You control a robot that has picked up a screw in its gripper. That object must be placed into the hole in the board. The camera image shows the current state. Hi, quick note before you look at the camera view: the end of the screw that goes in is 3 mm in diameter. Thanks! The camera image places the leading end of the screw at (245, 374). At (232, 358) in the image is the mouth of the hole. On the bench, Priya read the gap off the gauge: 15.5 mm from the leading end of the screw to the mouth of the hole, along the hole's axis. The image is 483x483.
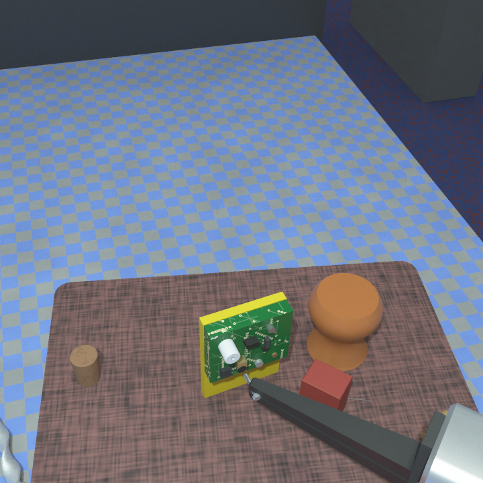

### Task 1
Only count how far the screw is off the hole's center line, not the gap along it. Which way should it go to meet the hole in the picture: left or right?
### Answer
Left
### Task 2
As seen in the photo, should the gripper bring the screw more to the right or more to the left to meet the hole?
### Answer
It should bring it more to the left.
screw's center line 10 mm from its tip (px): (251, 387)
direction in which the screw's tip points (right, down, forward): [-0.40, -0.64, 0.66]
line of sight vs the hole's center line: 58°
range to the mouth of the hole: 42.4 cm
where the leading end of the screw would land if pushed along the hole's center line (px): (235, 356)
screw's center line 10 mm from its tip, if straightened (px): (251, 387)
